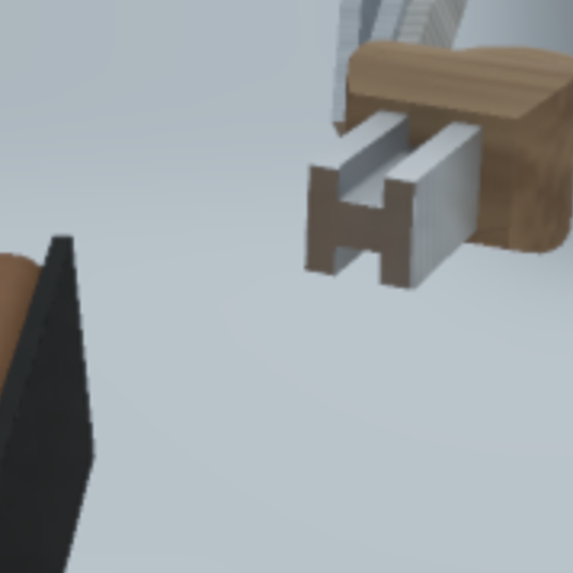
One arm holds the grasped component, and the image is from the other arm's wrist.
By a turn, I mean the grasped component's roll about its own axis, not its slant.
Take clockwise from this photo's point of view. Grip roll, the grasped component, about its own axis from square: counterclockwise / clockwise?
Clockwise

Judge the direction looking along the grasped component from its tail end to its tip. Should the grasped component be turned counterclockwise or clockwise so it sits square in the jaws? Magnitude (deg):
Clockwise, 10.5 deg
